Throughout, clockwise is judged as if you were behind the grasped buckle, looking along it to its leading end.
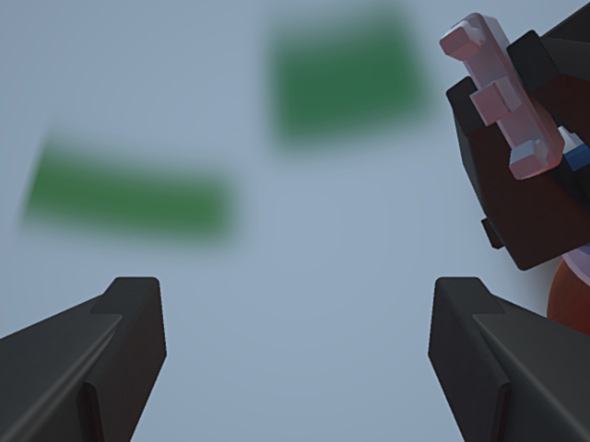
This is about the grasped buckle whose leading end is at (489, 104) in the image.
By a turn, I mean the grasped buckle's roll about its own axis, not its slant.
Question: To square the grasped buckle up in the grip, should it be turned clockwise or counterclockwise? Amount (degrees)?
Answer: Clockwise, 4.2°

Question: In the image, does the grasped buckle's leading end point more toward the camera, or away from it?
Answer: Toward
